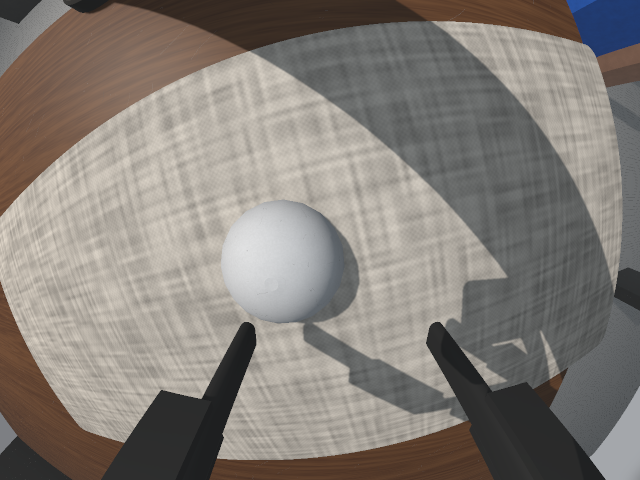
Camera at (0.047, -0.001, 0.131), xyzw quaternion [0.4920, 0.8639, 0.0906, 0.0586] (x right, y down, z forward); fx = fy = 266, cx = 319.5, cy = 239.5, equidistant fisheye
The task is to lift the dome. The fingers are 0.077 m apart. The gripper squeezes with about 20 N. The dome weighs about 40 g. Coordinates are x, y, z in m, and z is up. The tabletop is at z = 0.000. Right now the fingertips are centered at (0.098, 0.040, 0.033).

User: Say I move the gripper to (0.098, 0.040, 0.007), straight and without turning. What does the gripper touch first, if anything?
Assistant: The dome

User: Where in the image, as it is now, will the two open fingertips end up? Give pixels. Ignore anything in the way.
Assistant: (267, 309) and (411, 309)

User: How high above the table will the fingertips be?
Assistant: 0.007 m
